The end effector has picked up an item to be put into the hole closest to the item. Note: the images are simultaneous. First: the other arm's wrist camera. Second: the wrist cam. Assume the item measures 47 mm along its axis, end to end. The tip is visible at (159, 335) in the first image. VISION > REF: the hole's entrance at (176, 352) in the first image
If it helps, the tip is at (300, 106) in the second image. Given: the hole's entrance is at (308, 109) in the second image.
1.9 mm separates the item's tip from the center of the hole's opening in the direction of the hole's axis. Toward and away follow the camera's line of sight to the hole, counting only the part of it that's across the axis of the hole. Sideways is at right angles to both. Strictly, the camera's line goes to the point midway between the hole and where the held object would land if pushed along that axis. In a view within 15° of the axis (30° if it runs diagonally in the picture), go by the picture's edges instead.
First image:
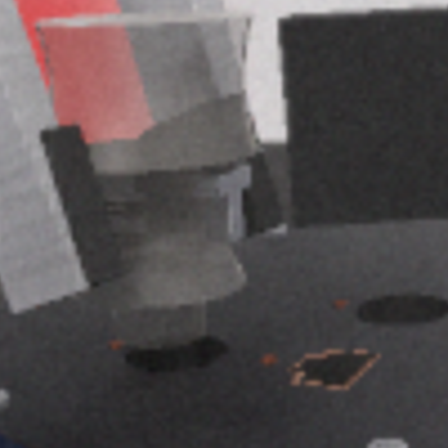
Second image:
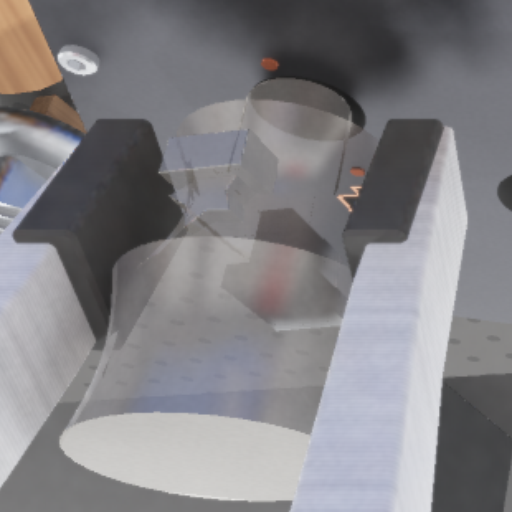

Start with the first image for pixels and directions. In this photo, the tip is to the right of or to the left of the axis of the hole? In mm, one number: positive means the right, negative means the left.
-2.3

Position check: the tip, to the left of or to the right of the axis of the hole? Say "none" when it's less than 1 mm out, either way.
left

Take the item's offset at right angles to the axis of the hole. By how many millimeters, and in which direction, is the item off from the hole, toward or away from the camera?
2.9 mm away from the camera

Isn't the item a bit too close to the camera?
No

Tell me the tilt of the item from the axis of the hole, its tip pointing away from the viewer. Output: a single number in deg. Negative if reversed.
-1

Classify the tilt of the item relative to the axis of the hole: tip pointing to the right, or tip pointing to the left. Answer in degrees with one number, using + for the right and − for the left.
-3

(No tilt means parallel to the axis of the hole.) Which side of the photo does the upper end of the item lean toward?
The right.
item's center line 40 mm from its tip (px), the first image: (146, 67)
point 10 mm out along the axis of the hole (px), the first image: (169, 287)
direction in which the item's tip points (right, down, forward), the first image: [0.04, 0.99, 0.15]
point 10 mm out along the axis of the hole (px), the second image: (289, 172)
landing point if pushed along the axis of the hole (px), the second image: (304, 94)
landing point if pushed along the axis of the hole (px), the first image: (160, 347)

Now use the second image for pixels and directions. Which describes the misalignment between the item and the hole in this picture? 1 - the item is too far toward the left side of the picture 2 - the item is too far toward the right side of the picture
1
